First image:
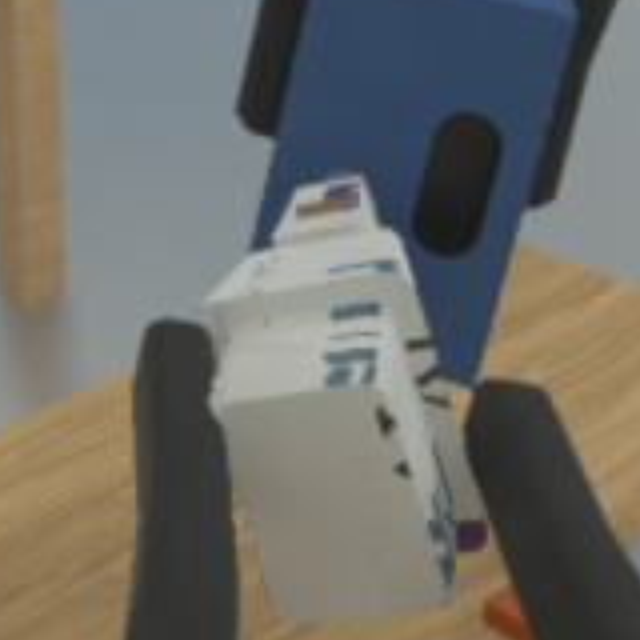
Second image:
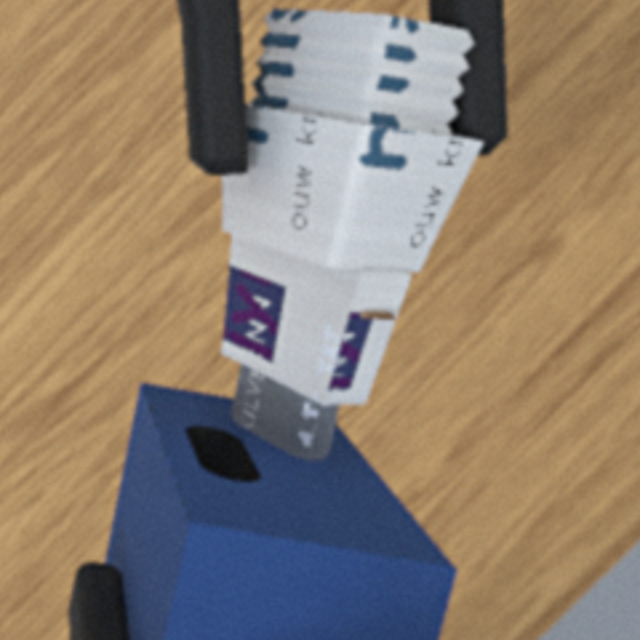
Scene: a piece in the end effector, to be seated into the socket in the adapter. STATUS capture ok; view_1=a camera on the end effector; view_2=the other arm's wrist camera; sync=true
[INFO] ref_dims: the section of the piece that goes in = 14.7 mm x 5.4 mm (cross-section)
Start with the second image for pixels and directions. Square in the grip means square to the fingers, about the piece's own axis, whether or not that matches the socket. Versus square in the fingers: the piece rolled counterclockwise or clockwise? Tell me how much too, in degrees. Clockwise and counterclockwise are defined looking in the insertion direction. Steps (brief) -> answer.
Across its leading end, its midline runs from x=240, y=415 to x=317, y=460
Square in the fingers, that would run from x=263, y=417 to x=291, y=458
So it's rolled about 28° counterclockwise
So: Counterclockwise, 28°
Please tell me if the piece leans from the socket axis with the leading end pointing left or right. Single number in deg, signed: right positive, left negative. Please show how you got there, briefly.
Leading end at x=277, y=436
50 mm back along its center line: x=364, y=28
If it were straight, that would be at x=369, y=29
The difference has a component of 5.4 px left
At about 9.23 px/mm, that's 5.4 / 9.23 = 0.6 mm
Its rear end leans asin(0.6 / 50) = 1° that way, so its leading end points right
So: +1
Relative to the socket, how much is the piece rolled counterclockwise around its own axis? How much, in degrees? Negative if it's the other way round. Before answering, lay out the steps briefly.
Across its leading end, its midline runs from x=240, y=415 to x=317, y=460
Matched to the socket, that would run from x=264, y=417 to x=291, y=458
So it's rolled about 29° counterclockwise
So: +29
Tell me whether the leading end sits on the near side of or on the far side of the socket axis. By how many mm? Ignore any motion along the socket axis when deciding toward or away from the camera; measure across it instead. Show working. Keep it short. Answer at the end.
The second image: leading end at x=277, y=436, socket at x=221, y=452
The first image: leading end at x=358, y=232, socket at x=456, y=185
Let g be the gap along the axis, d the offset away from the second image's camera, and s the offset to the right in the second image
s ≈ 5.8 mm
In the second image it looks 3.5 mm out along the axis: 0.94 g + 0.33 d - 0.01 s = 3.5
In the first image it looks 5.4 mm out along the axis: 0.36 g + 0.8 d - 0.47 s = 5.4
Solving: g = 0.3 mm, d = 10.0 mm
So: Far side, 10.0 mm
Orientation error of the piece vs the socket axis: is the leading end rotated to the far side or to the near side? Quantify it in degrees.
0°
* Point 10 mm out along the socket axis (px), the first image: x=457, y=222
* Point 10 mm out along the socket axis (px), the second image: x=239, y=370
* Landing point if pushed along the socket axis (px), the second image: x=276, y=438
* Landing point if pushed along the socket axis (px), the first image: x=358, y=231
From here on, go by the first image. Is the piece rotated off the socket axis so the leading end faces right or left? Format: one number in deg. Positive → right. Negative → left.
-1
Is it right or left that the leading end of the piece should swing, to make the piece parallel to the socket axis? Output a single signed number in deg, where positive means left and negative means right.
-1
